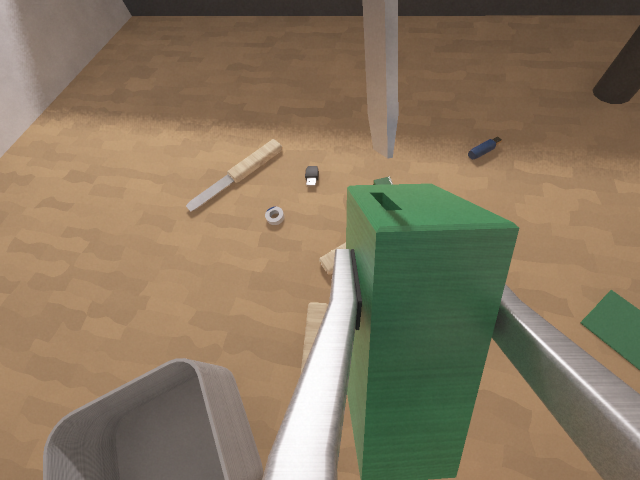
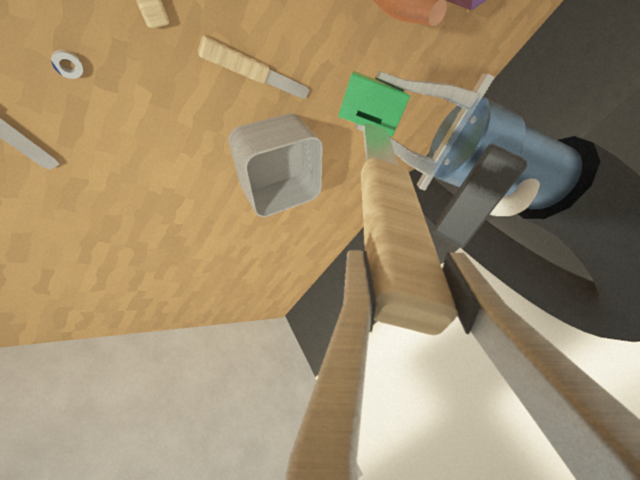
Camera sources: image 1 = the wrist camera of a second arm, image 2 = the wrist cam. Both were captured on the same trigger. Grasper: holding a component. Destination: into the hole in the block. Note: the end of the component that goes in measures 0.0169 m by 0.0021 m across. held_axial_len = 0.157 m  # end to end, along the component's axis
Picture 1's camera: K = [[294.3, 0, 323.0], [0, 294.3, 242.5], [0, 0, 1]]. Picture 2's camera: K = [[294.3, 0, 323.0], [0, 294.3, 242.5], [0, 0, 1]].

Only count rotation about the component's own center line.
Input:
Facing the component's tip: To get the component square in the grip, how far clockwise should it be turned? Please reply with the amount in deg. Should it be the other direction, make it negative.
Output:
16
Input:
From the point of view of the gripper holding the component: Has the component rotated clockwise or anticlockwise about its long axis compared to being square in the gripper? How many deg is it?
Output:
16° clockwise
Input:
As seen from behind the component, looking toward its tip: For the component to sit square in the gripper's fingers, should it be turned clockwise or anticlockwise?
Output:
Anticlockwise
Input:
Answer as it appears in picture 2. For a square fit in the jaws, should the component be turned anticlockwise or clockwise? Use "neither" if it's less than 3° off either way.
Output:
Anticlockwise
